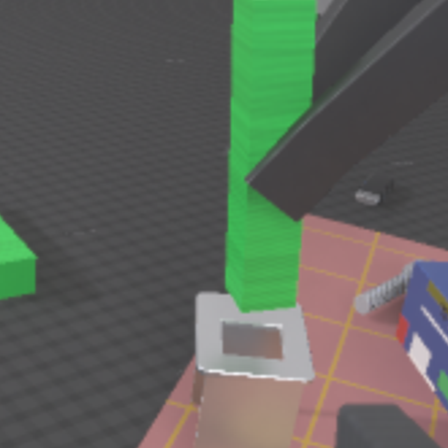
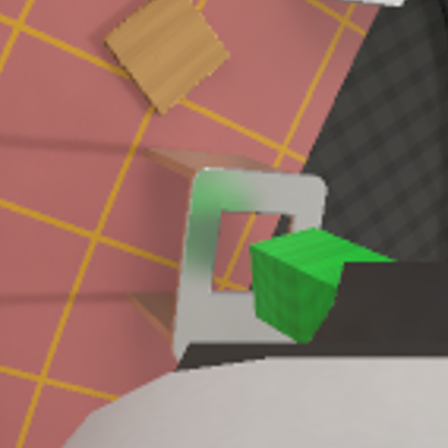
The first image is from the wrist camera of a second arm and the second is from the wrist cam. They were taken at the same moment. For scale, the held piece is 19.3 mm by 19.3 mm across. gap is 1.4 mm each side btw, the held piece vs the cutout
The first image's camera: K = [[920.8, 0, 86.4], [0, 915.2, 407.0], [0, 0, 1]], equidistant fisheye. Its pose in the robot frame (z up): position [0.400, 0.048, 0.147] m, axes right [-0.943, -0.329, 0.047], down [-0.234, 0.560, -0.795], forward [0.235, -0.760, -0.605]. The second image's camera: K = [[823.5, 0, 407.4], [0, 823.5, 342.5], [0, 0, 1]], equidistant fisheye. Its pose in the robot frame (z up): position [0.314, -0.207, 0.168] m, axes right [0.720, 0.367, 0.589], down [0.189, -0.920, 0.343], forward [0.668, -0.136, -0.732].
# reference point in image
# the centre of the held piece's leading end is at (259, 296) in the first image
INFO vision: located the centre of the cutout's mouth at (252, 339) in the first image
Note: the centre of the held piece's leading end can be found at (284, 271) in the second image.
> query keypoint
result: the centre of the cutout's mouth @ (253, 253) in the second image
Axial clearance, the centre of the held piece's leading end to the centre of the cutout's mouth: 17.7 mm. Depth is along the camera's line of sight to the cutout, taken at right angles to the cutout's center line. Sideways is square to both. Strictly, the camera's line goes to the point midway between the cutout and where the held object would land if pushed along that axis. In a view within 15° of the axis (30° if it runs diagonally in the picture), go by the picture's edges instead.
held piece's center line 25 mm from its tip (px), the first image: (263, 231)
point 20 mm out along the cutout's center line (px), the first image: (261, 290)
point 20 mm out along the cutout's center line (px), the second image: (288, 274)
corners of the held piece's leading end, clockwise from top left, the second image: (249, 244), (314, 227), (317, 296), (255, 316)
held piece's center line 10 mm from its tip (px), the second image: (306, 282)
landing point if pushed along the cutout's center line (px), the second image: (254, 253)
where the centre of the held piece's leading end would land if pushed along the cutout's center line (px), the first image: (252, 339)
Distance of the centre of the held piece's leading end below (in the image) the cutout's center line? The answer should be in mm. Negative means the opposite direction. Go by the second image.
-0.1
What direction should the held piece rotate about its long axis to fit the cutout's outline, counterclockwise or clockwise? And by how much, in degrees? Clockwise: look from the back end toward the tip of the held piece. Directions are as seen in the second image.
14 degrees clockwise
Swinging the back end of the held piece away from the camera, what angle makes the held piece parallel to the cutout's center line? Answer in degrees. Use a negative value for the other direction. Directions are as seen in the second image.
-5
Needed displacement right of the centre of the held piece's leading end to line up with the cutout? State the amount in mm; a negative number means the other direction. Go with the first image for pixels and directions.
0.1
